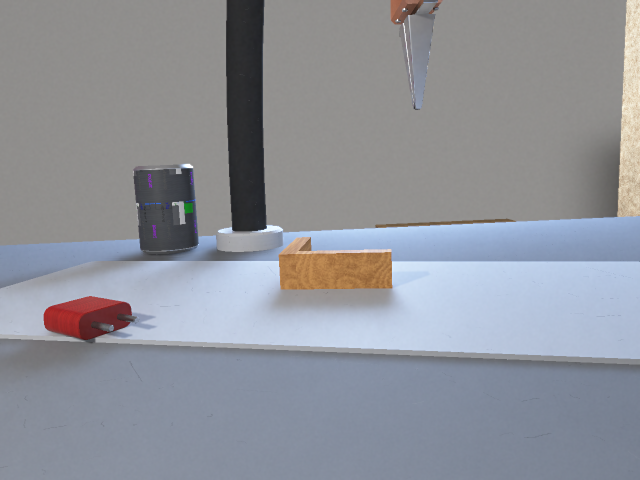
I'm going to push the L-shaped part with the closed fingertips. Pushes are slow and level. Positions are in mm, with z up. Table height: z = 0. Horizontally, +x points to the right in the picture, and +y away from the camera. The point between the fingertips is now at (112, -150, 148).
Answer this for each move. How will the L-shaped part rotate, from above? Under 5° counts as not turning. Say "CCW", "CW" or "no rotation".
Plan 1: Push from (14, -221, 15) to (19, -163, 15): no rotation
